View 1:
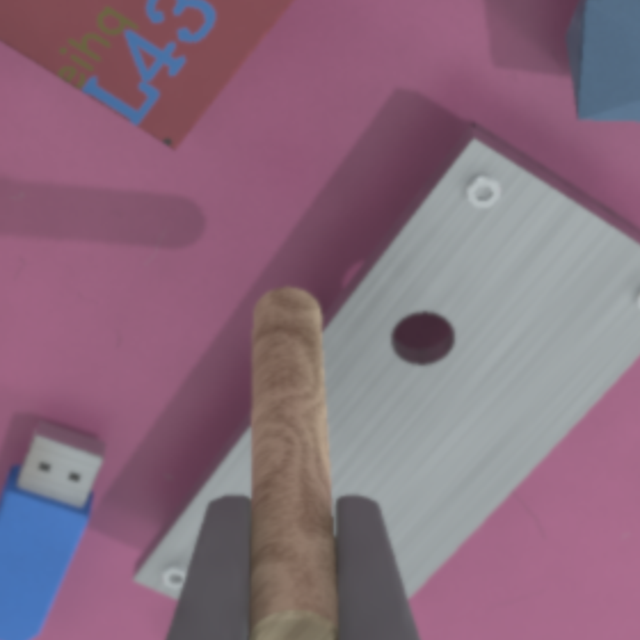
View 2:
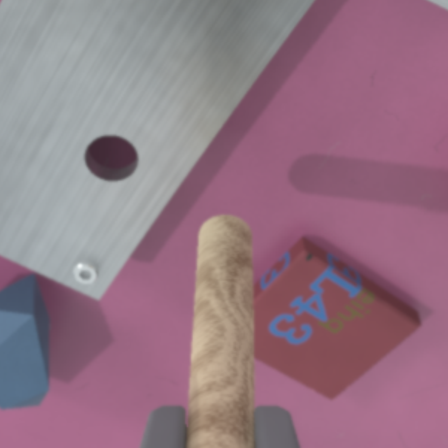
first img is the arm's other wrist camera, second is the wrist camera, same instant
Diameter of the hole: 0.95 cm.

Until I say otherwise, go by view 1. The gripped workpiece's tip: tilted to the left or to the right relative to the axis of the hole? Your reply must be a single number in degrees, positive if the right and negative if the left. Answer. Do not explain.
-1.1
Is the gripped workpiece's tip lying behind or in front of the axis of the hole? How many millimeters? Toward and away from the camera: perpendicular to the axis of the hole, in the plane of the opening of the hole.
In front, 11.7 mm
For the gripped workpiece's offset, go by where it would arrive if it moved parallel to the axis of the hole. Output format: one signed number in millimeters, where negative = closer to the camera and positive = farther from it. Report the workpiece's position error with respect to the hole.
-11.7
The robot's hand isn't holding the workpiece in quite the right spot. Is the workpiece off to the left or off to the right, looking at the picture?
It's off to the left.
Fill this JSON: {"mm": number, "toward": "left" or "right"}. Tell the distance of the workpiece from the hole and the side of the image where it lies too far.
{"mm": 18.9, "toward": "left"}
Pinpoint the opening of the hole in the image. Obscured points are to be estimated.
(423, 338)
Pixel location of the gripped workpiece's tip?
(286, 313)
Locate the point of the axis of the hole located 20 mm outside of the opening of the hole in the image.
(434, 421)
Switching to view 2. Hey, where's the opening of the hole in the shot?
(111, 158)
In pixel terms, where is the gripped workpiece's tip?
(225, 234)
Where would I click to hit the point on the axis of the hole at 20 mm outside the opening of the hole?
(98, 224)
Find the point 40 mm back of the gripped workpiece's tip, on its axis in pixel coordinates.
(221, 409)
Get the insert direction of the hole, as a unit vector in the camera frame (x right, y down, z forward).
[0.00, -0.66, 0.75]
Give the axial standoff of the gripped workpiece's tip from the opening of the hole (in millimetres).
8.9 mm
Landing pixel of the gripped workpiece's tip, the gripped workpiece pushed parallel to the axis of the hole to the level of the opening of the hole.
(225, 205)
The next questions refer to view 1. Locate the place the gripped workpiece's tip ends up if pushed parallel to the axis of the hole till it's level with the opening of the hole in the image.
(287, 279)
